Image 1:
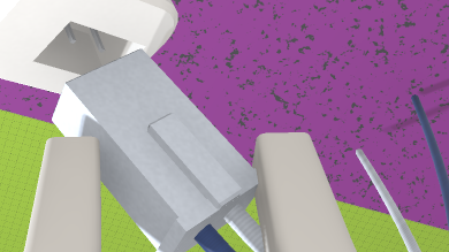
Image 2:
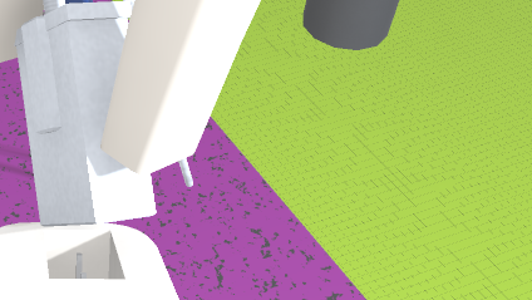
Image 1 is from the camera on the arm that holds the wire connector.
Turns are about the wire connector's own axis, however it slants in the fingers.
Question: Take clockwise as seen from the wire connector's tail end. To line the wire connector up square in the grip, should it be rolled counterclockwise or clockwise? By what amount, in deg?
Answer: 21.1° counterclockwise
